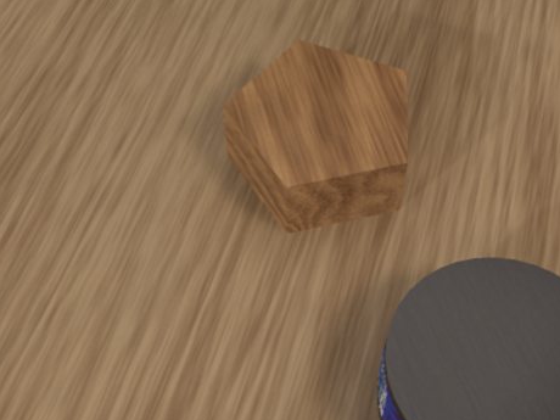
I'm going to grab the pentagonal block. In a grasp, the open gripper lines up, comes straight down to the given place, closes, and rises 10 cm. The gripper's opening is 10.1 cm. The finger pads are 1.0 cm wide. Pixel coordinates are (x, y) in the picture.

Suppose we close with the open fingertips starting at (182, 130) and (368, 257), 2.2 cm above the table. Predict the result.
It slips out as the fingers close.
